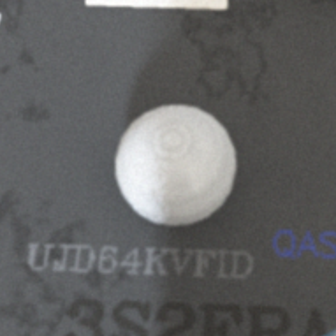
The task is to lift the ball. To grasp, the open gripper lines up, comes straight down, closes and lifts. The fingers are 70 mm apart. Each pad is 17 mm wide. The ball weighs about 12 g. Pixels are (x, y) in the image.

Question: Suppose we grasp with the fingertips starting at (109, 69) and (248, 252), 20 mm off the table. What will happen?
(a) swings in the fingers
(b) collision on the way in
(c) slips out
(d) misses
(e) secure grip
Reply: e
